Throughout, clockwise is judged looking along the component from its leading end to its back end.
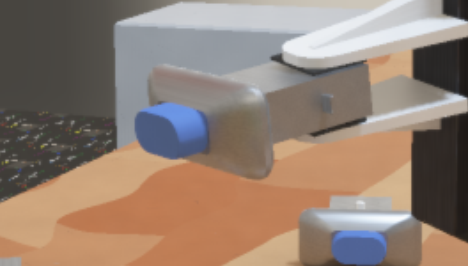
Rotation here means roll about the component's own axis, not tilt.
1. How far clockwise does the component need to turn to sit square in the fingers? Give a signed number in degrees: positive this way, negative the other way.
7
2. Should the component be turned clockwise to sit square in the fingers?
Yes
